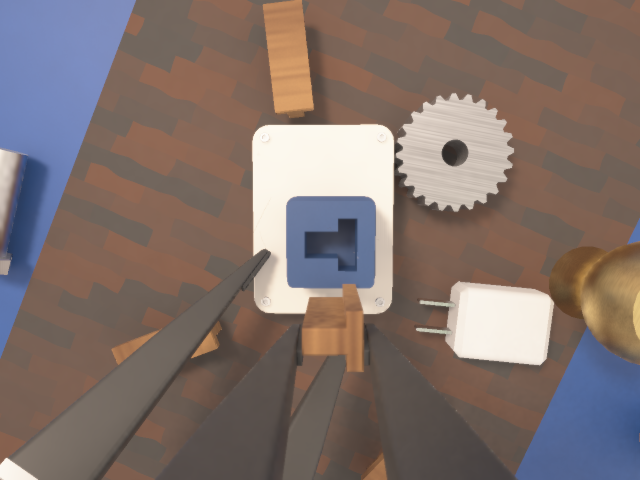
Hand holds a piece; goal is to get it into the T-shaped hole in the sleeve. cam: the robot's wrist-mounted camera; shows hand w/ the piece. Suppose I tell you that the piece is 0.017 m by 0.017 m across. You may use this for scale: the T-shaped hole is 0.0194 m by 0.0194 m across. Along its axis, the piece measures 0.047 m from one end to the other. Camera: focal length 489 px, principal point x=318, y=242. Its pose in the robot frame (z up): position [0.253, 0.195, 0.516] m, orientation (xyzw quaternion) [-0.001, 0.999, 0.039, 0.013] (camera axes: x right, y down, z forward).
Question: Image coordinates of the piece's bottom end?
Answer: x=332, y=306
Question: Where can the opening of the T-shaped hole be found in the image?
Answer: x=330, y=244
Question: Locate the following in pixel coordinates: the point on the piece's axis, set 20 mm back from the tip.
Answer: x=332, y=319
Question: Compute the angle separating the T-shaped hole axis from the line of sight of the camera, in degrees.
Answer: 4.8
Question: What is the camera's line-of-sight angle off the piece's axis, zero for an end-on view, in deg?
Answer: 12.0
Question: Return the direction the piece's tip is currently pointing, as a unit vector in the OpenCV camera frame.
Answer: [0.03, -0.08, 1.00]
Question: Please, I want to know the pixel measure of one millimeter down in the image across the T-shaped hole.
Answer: 2.7
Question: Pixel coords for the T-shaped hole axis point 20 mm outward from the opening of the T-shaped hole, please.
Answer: x=330, y=250
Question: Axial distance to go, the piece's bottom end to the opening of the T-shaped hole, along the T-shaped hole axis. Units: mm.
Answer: Can't tell exactly from nearly end-on: roughly 0 to 10 mm. A look from the side would help.
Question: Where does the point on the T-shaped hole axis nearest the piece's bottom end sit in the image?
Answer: x=330, y=244
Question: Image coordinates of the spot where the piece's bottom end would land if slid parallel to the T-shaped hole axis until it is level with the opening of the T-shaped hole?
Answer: x=332, y=306
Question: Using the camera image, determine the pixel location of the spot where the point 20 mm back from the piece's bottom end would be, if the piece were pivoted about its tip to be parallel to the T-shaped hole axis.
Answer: x=332, y=319
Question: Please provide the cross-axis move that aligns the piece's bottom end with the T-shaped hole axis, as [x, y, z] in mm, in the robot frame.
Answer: [0.6, -23.0, 0.0]
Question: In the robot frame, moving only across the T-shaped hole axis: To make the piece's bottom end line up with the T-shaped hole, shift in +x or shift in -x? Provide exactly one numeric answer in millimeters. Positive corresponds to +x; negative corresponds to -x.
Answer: +0.6
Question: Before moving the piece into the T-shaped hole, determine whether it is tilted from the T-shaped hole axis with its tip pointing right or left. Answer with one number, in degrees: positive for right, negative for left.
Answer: 0.0
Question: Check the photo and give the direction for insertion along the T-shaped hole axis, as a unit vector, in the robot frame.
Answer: [0.00, 0.00, -1.00]
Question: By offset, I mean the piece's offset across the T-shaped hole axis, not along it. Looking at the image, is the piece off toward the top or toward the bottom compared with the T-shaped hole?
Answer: It's off toward the bottom of the image.
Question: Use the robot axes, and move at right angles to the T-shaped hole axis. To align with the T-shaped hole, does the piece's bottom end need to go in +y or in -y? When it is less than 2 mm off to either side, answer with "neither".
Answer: -y
